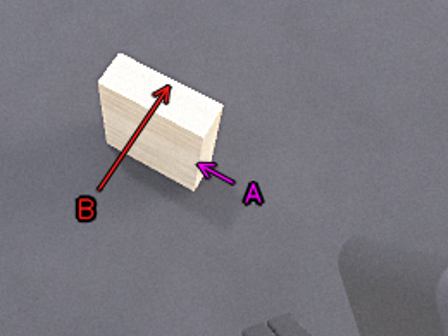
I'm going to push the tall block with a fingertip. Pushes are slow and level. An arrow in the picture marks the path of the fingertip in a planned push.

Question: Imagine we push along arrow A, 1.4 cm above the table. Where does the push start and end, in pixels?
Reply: From [232, 182] to [199, 164]

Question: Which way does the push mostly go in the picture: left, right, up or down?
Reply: left

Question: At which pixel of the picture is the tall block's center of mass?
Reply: [158, 126]

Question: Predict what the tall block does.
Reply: It slides along with almost no turn.
